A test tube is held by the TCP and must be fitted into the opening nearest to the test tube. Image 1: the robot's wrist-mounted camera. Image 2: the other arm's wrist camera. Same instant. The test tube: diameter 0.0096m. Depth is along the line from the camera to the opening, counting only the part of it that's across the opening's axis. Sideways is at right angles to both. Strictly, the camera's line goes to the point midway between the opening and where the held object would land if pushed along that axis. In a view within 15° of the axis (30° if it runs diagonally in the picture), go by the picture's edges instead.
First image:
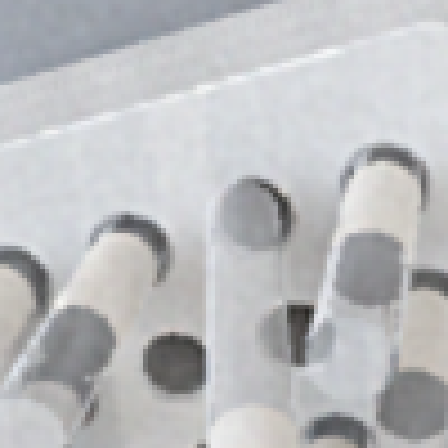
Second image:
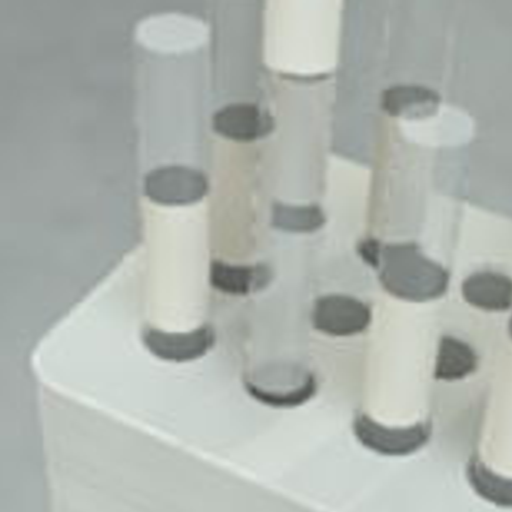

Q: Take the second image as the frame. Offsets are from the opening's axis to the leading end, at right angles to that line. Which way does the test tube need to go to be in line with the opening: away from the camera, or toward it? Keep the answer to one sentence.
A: It needs to go away from the camera.
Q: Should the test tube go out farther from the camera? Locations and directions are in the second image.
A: Yes
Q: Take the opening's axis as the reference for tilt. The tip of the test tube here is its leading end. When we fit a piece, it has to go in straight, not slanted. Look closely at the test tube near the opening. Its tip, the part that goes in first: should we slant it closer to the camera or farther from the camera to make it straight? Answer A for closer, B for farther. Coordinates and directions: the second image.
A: B
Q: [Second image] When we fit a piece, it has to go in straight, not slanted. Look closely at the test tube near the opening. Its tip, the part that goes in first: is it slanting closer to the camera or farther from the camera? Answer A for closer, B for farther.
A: A
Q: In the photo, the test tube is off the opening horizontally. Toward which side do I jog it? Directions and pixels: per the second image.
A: The right side
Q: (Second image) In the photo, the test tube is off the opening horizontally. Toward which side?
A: The left side
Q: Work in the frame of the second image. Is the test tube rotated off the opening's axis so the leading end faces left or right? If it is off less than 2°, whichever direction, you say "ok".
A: ok
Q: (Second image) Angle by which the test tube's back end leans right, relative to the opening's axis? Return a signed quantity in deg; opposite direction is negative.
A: 1
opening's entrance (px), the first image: [255, 219]
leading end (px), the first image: [242, 208]
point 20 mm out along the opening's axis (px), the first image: [231, 278]
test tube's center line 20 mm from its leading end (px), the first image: [246, 295]
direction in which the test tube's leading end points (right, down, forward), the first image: [-0.05, -0.58, 0.81]
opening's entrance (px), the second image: [282, 379]
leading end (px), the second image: [277, 379]
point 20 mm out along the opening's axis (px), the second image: [288, 276]
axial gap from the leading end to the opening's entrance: 2.6 mm
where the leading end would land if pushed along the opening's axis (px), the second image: [276, 391]
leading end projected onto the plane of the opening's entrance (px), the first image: [245, 202]
